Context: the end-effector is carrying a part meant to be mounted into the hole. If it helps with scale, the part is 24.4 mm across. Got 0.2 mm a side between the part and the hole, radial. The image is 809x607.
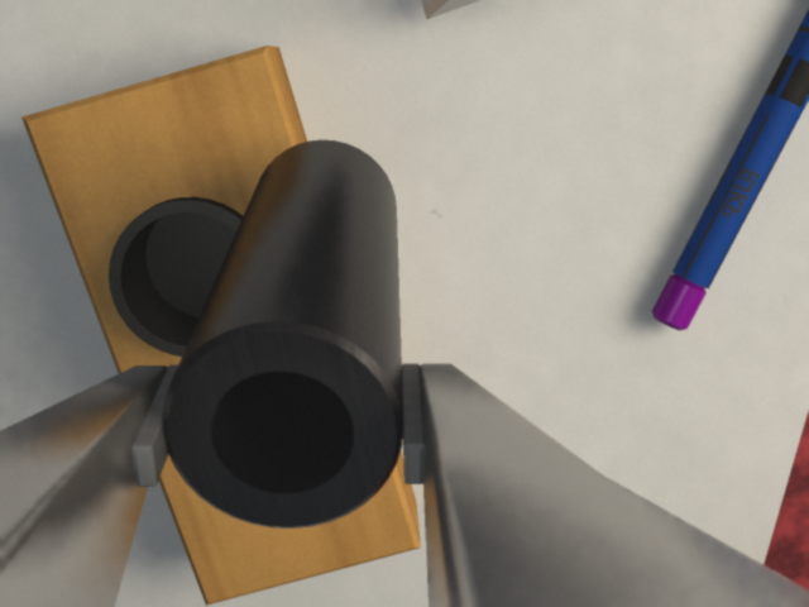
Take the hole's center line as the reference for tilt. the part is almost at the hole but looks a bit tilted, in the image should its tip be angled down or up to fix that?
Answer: its tip should be angled down.

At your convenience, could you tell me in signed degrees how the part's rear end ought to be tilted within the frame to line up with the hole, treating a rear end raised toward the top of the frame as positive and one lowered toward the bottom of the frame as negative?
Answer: +9°

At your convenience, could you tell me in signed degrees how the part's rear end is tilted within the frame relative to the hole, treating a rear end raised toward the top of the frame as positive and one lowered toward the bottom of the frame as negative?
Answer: -9°

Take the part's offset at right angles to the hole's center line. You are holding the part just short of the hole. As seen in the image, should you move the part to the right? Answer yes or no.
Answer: No

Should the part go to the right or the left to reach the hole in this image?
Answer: The left

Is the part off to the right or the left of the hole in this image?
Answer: The right

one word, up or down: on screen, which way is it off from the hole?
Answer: up

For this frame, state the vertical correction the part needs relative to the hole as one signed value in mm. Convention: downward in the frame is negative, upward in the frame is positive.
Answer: -14 mm

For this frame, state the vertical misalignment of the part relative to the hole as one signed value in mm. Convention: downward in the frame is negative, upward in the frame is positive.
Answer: +14 mm
